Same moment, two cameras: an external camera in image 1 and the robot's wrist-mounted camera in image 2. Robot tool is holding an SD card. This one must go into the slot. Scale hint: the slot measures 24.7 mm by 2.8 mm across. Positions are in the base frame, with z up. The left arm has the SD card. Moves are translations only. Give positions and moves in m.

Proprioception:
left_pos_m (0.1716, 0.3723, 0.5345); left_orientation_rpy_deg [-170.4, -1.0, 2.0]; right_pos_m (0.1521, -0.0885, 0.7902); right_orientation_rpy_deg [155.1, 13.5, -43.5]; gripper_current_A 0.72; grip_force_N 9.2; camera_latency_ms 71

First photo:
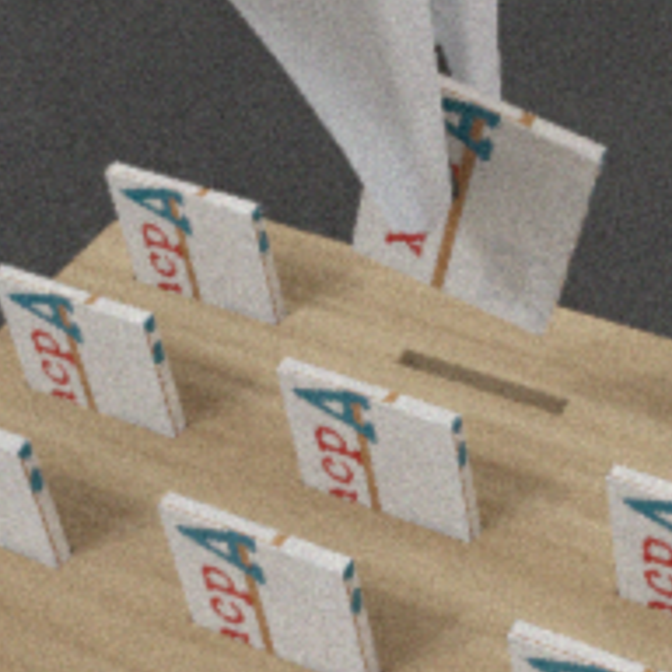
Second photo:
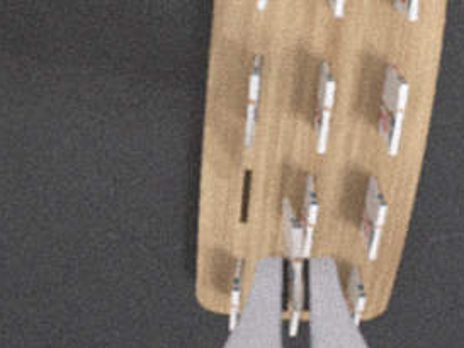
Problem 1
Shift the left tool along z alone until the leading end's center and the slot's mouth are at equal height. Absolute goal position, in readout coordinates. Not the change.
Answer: (0.1716, 0.3723, 0.5034)
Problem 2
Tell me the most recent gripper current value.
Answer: 0.72 A
